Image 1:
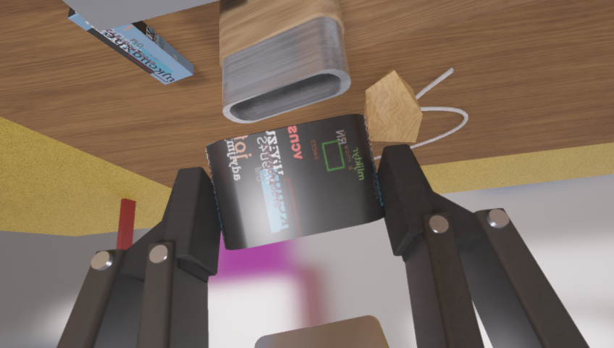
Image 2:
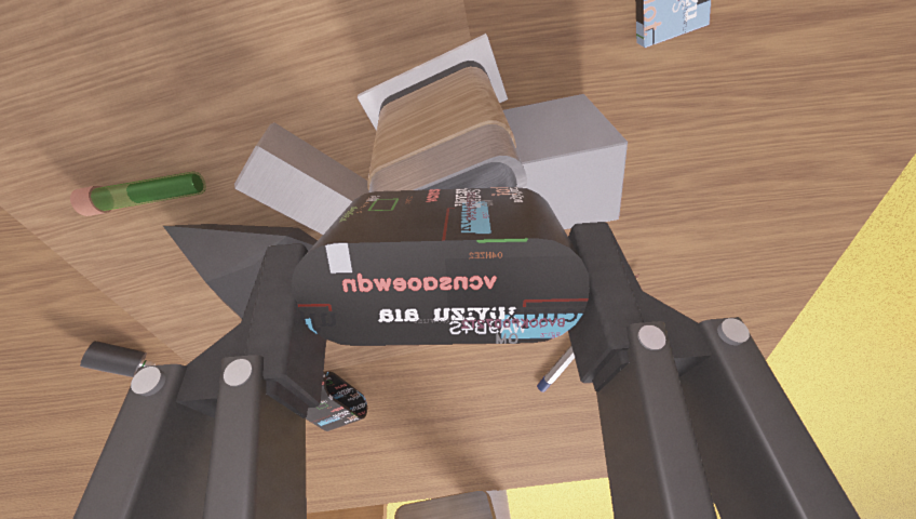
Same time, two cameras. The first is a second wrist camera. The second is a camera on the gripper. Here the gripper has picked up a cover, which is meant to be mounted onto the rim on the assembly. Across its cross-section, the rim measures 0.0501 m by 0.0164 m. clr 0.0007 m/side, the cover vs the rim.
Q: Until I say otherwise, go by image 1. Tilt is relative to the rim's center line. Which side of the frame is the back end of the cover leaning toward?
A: Right
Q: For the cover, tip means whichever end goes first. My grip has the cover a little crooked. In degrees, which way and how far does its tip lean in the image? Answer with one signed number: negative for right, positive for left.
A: 7°
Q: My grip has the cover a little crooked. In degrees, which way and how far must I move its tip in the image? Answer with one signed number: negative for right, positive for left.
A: -7°
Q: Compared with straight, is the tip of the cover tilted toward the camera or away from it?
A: The tip is tilted 16° toward the camera.
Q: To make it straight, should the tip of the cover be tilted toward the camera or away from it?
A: The tip should be tilted 16° away from the camera.
